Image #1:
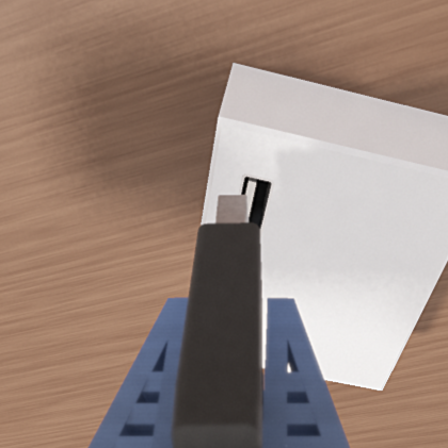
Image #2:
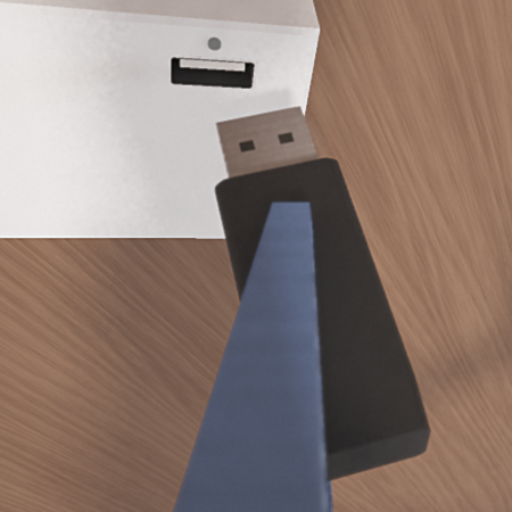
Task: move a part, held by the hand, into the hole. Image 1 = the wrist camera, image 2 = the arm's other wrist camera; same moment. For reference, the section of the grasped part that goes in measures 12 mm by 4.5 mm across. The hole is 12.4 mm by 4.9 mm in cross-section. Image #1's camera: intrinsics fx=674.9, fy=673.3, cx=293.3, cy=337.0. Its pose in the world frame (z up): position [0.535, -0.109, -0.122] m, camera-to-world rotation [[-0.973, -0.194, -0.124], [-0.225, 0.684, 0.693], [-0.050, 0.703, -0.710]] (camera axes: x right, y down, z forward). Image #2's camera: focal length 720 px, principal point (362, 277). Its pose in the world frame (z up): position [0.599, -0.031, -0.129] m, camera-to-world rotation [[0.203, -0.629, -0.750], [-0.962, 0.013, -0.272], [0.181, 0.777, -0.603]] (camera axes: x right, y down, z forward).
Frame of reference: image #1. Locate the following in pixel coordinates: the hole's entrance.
(252, 207)
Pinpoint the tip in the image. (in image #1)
(234, 228)
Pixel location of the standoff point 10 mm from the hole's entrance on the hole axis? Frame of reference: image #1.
(246, 241)
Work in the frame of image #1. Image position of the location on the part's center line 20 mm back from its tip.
(229, 302)
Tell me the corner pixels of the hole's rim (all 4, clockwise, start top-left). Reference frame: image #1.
(244, 175), (272, 181), (258, 237), (233, 232)
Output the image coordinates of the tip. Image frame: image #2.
(259, 124)
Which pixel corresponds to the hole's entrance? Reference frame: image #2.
(212, 73)
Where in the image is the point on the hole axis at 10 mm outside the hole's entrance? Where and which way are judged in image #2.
(216, 115)
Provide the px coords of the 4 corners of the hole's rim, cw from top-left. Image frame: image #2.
(170, 56), (255, 62), (252, 88), (170, 84)
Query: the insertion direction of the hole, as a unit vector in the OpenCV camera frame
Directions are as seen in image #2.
[-0.18, -0.78, 0.60]
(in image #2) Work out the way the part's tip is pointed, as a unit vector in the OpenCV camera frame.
[-0.28, -0.81, 0.52]
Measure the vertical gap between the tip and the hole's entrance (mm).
14.7
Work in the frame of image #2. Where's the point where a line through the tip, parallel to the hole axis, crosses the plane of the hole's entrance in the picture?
(250, 61)
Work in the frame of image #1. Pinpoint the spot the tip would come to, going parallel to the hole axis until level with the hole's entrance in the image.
(243, 178)
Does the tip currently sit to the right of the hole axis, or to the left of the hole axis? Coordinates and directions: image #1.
Left
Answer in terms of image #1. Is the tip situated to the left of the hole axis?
Yes
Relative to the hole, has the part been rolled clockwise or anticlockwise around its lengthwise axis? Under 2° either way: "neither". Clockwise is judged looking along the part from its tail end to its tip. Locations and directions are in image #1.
Anticlockwise
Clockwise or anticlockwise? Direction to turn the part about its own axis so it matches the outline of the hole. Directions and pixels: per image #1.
Clockwise
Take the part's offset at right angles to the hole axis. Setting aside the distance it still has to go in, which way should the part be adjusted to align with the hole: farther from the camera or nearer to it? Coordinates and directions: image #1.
Farther
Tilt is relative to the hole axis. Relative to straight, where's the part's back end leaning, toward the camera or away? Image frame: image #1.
It's leaning toward the camera.
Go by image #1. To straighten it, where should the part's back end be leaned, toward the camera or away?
It should be leaned away from the camera.
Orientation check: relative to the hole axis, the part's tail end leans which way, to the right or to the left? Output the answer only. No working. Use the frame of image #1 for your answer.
Right
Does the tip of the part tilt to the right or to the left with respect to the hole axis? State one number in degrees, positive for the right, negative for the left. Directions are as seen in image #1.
-4
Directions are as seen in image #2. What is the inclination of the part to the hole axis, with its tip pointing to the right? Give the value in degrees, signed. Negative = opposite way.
-6
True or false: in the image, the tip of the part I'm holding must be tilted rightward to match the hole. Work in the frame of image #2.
True
